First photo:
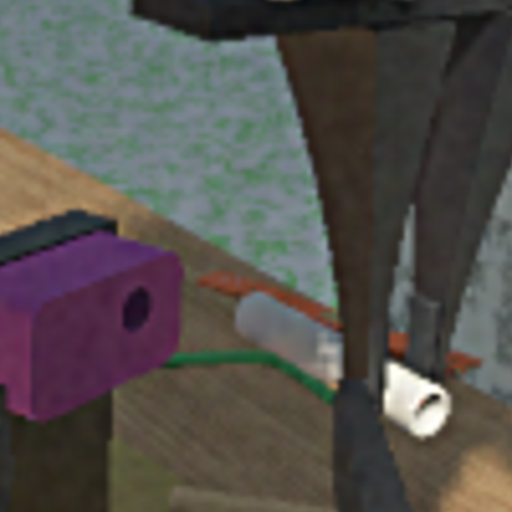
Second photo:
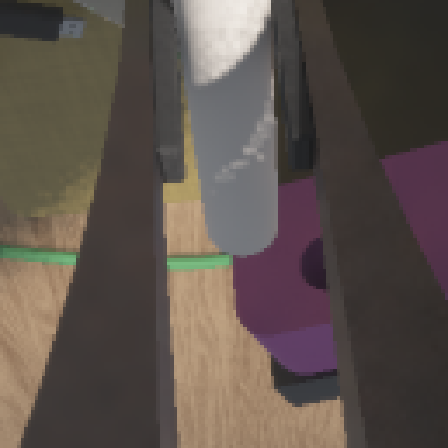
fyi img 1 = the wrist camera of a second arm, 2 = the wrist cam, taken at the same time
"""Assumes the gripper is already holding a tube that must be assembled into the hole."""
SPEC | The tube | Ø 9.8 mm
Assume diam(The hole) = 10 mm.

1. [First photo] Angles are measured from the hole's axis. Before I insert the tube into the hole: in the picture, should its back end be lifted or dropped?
Lifted
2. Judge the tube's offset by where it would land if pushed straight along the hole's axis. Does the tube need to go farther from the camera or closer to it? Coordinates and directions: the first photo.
Closer to the camera, by 2.6 mm.
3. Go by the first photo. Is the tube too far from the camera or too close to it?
Too far from the camera, by 2.6 mm.
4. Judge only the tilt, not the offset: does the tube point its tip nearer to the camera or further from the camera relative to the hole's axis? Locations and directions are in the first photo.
further
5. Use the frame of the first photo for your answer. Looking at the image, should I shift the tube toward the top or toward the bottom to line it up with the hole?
Shift it toward the bottom of the image.
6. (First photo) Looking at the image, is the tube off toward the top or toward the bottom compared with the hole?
It's off toward the top of the image.
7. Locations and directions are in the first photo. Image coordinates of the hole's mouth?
(136, 310)
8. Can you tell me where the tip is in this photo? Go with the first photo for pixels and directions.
(253, 314)
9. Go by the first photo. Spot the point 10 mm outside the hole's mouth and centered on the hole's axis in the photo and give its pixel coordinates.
(172, 321)
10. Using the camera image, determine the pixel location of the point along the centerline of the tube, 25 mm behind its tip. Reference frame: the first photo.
(330, 357)
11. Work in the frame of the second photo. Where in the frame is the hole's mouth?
(330, 261)
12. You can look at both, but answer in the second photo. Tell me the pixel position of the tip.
(242, 224)
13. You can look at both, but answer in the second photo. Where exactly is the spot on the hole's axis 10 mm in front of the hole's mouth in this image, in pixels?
(312, 235)
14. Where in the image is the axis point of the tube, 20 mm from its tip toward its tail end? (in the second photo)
(234, 143)
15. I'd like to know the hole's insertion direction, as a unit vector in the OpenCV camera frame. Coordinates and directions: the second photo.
[0.37, 0.61, 0.71]
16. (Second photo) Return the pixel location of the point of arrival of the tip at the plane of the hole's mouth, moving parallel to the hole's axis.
(301, 296)
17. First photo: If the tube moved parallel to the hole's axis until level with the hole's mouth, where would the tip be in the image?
(152, 282)
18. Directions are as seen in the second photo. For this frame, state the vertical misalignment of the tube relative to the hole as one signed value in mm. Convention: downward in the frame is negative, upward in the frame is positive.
-5.1 mm
